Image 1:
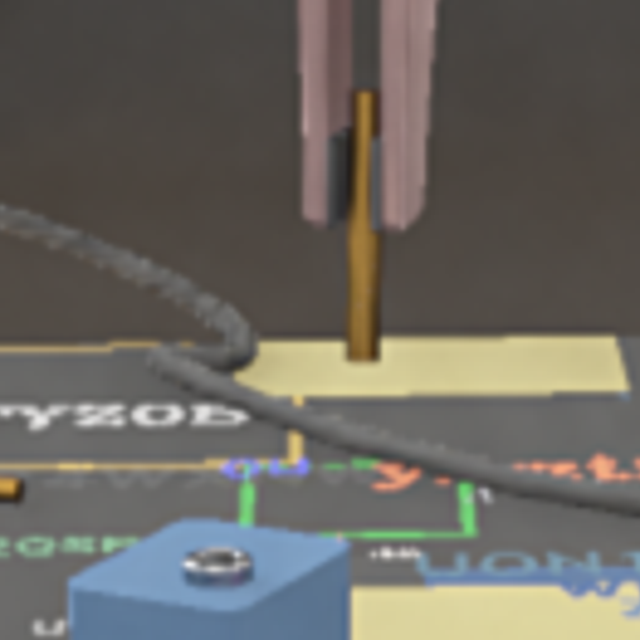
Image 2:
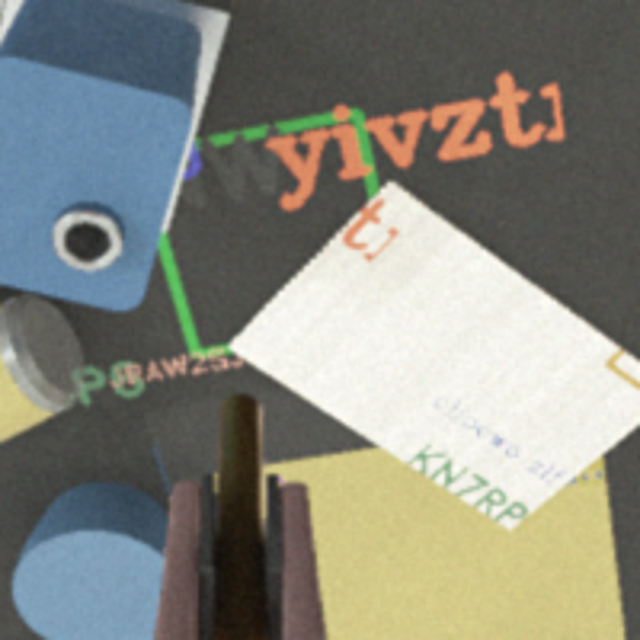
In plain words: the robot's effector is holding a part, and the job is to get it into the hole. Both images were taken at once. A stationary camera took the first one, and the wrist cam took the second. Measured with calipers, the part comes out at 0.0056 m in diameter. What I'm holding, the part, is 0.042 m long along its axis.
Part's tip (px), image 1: (362,360)
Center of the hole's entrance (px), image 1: (218,557)
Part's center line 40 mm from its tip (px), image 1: (366,105)
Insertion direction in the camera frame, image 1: [0.02, 0.96, 0.27]
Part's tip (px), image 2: (240,411)
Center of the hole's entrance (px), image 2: (86,242)
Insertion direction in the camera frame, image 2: [0.02, -0.42, 0.91]
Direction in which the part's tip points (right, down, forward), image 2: [0.00, -0.37, 0.93]
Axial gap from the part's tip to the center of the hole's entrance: 34.7 mm
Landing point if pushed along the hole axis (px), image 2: (244,263)
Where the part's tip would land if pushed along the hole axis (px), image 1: (366,572)
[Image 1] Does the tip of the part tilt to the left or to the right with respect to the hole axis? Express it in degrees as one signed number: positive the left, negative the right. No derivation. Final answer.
2
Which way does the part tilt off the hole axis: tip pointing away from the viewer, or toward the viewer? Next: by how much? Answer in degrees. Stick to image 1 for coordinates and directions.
Toward, 3°
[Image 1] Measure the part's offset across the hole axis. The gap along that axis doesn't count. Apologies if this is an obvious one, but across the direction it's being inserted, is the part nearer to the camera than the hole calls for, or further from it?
nearer
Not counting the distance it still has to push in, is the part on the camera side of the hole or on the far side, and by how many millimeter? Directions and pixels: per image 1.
On the camera side, 9.5 mm.
